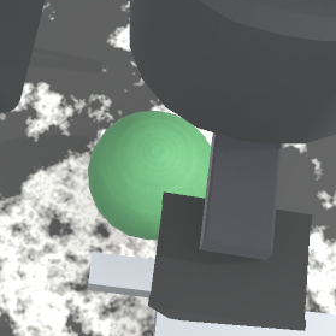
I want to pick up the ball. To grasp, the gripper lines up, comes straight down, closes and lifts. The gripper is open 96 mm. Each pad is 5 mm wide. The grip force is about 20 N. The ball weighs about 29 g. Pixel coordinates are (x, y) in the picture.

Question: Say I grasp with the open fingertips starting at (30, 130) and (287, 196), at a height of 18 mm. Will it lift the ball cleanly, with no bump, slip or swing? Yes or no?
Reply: Yes
